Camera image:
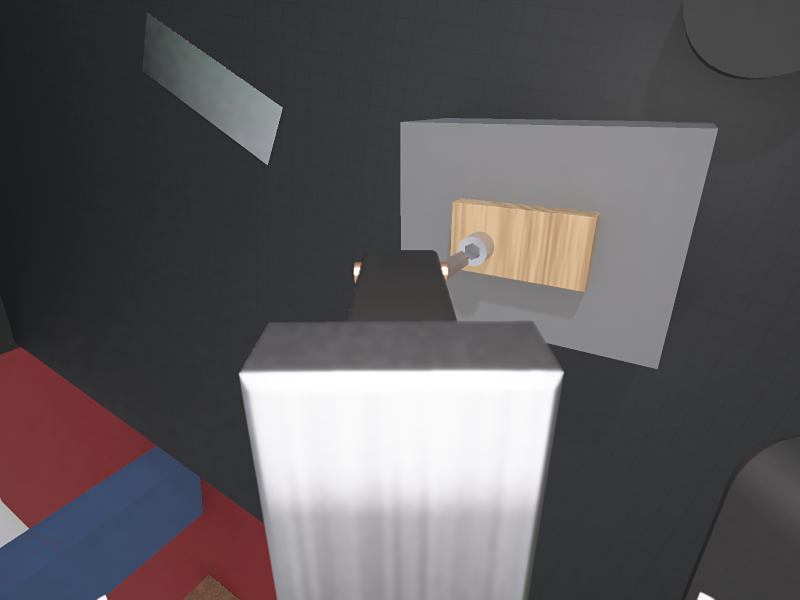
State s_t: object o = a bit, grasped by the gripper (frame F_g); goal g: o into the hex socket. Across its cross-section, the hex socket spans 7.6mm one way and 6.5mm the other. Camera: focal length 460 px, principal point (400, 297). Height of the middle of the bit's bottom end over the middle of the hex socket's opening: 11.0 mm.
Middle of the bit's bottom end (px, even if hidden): (461, 258)
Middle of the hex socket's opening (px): (472, 251)
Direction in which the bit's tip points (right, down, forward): [0.47, -0.32, 0.82]
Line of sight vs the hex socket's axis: 27.0°
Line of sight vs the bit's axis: 25.5°
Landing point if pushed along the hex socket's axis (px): (472, 251)
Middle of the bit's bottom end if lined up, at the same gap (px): (461, 258)
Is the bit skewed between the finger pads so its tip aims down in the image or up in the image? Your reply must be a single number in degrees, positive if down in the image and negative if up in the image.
2.2
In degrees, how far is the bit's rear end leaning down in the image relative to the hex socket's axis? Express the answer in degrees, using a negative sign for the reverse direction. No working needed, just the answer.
-2.2
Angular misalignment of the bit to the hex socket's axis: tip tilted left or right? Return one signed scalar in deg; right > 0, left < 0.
-2.1
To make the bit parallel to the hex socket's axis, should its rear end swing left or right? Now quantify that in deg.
Left, 2.1°
